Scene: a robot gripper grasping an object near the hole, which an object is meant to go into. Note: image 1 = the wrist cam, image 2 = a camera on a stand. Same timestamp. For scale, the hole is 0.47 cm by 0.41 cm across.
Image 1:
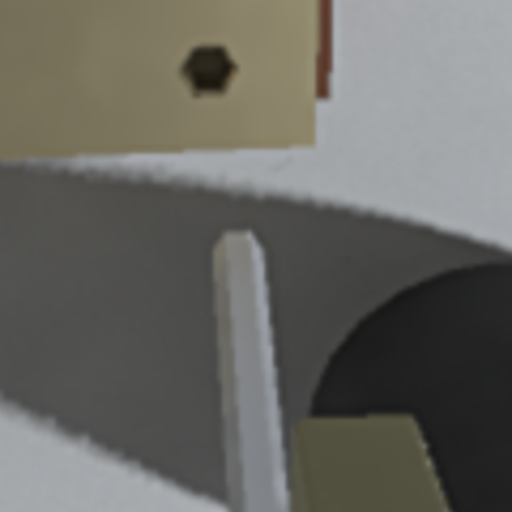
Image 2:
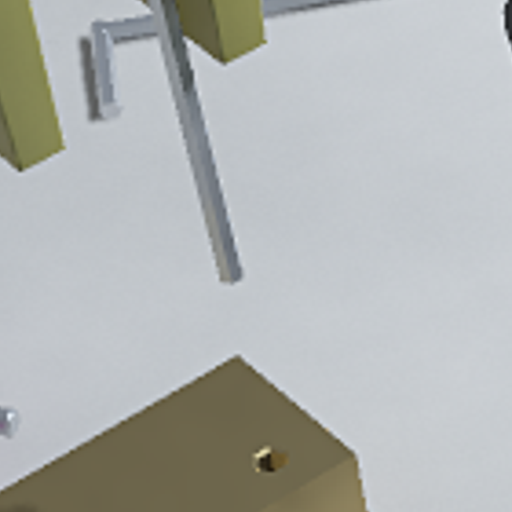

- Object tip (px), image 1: (237, 250)
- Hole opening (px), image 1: (208, 71)
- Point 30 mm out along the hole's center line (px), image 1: (233, 222)
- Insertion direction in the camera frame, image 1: [-0.04, -0.54, 0.84]
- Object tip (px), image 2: (232, 276)
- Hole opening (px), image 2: (270, 459)
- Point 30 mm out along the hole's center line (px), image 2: (238, 304)
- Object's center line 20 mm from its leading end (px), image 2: (204, 168)
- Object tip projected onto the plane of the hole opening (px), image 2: (270, 459)
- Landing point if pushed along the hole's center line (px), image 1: (207, 69)
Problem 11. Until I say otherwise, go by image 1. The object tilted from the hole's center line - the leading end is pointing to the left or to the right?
Right
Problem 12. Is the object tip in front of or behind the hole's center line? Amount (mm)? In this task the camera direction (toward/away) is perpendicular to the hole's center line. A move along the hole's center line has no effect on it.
0.2 mm in front
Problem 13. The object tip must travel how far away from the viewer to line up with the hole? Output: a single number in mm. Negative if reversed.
+0.2
